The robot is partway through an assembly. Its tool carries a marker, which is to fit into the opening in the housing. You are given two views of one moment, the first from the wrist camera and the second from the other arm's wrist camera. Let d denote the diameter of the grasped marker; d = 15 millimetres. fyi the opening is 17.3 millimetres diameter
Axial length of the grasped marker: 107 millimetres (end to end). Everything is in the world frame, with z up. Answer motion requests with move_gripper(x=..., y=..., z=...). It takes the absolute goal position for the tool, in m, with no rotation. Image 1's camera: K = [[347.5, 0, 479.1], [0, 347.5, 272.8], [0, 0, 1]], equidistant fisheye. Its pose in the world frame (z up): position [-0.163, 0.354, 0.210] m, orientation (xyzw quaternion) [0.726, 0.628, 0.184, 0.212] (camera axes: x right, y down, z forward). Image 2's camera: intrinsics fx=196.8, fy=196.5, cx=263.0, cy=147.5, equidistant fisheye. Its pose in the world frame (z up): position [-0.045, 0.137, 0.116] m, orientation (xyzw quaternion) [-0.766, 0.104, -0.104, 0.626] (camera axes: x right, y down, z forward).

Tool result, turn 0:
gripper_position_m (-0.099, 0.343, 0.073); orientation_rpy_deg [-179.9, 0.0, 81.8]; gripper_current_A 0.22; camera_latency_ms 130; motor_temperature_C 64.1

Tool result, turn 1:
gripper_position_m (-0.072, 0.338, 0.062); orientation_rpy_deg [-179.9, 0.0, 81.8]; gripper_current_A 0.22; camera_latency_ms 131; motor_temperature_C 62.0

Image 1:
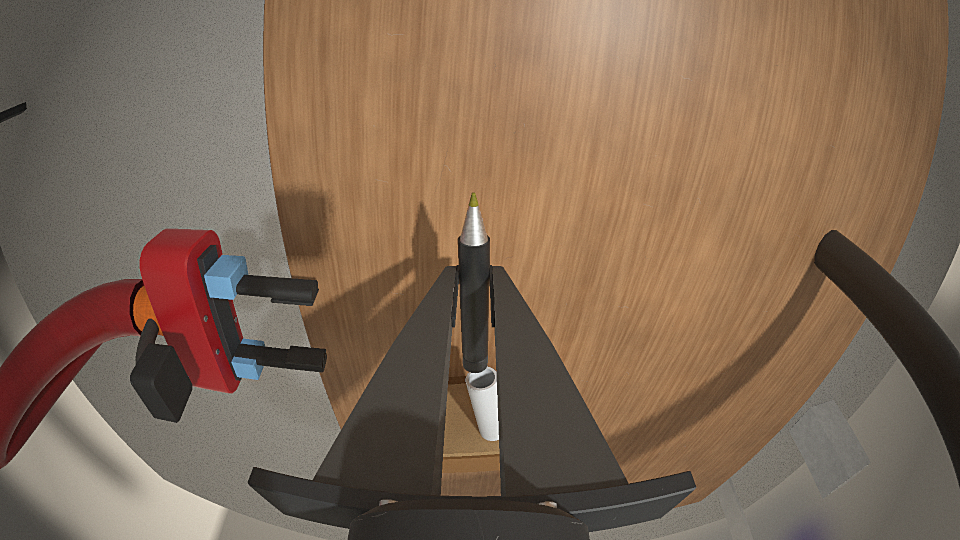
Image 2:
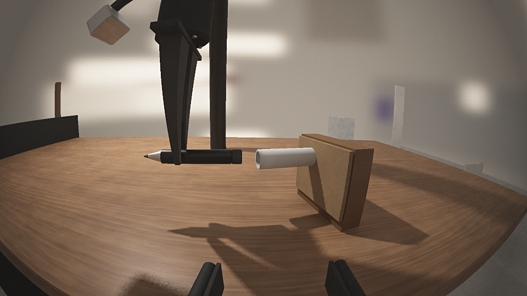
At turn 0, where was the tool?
(-0.099, 0.343, 0.073)
